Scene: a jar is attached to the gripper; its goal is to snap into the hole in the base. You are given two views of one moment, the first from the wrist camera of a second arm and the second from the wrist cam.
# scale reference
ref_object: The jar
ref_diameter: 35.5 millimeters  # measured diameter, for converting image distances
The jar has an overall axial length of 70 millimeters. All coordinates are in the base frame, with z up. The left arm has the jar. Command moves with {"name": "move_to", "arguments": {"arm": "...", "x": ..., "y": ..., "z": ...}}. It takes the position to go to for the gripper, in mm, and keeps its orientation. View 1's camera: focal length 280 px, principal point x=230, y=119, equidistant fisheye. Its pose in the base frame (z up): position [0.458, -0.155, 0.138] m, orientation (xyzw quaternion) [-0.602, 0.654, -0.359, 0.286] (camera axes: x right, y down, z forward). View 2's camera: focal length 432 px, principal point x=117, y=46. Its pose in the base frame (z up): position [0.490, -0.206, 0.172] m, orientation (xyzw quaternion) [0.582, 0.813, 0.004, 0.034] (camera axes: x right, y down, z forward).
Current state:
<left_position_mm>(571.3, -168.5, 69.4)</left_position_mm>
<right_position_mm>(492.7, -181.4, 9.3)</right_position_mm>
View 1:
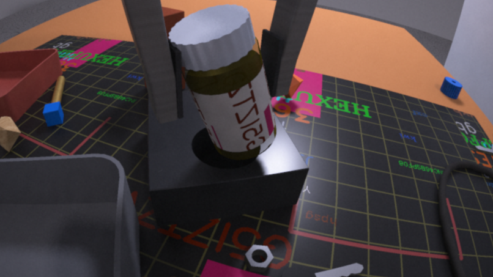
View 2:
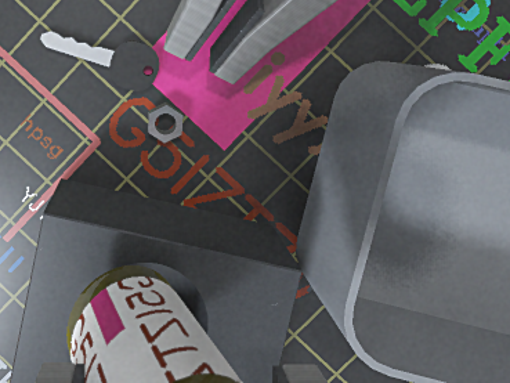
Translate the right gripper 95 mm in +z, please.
{"name": "move_to", "arguments": {"arm": "right", "x": 492.7, "y": -181.4, "z": 104.3}}

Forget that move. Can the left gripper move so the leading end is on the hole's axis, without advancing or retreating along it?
{"name": "move_to", "arguments": {"arm": "left", "x": 575.9, "y": -158.8, "z": 69.4}}
